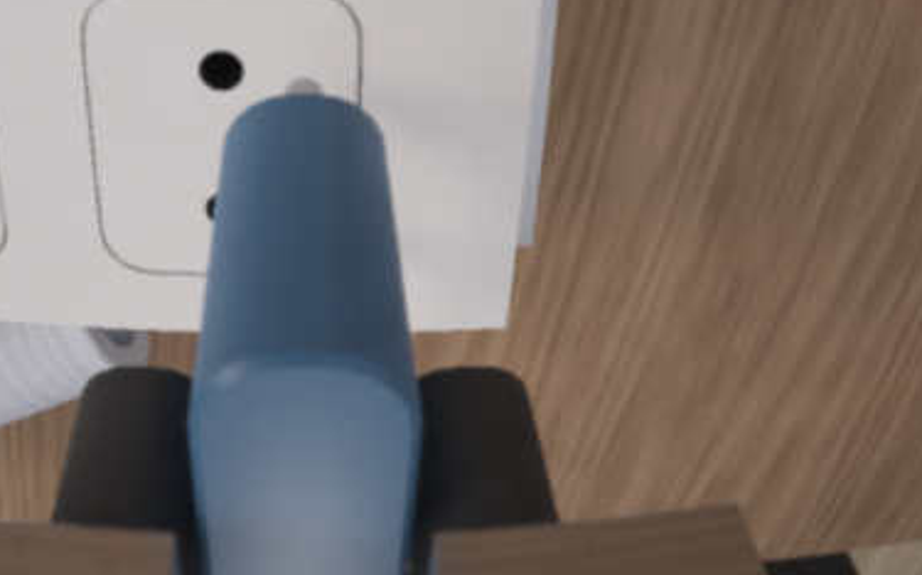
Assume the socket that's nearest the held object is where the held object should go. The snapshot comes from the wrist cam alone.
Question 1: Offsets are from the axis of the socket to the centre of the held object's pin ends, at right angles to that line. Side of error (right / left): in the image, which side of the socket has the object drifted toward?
Right
